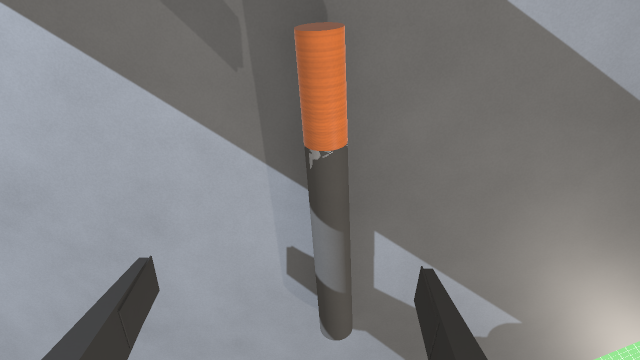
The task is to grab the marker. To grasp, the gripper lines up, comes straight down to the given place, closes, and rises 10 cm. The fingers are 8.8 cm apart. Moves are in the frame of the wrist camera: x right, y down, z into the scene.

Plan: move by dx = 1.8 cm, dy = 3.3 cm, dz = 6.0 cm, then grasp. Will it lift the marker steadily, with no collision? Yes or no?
Yes
